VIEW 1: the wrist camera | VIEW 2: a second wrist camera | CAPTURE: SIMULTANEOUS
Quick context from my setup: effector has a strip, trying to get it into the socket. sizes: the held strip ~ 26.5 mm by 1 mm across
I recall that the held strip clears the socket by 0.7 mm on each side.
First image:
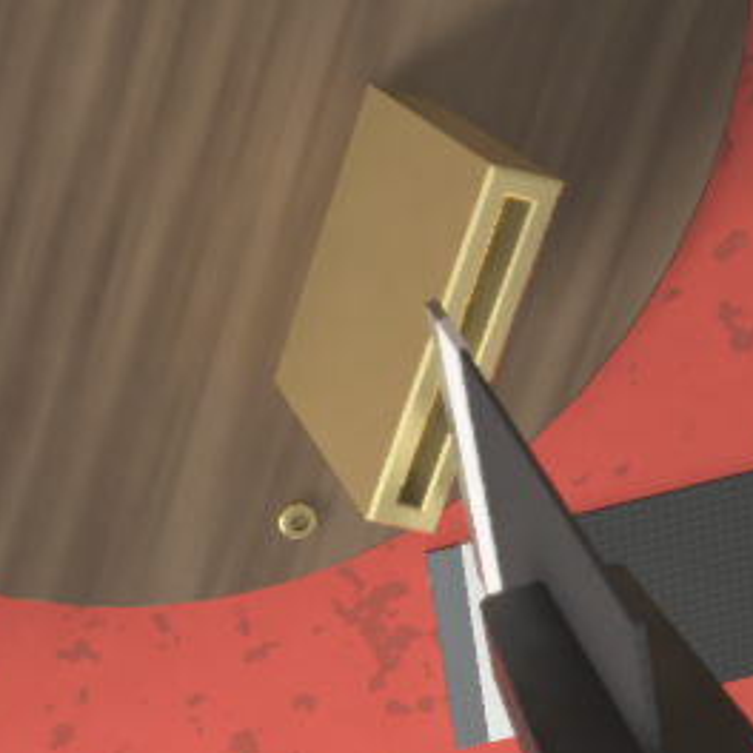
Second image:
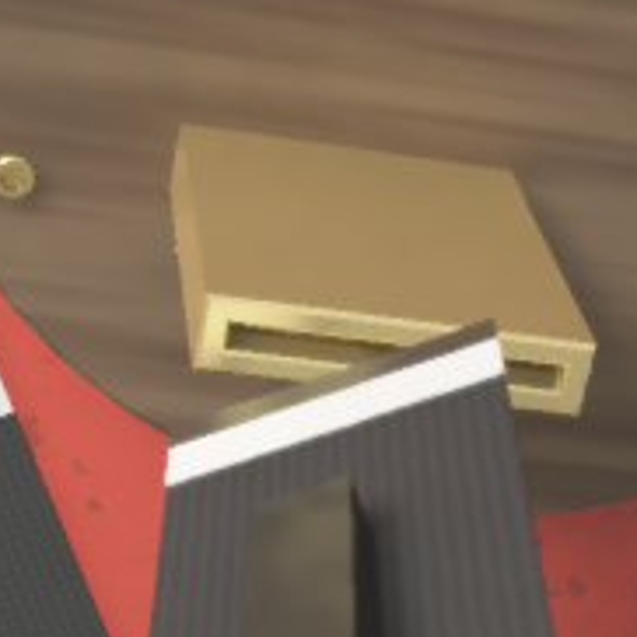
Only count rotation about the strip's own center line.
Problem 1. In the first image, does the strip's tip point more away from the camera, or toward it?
Away
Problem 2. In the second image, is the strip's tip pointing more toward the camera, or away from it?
Away
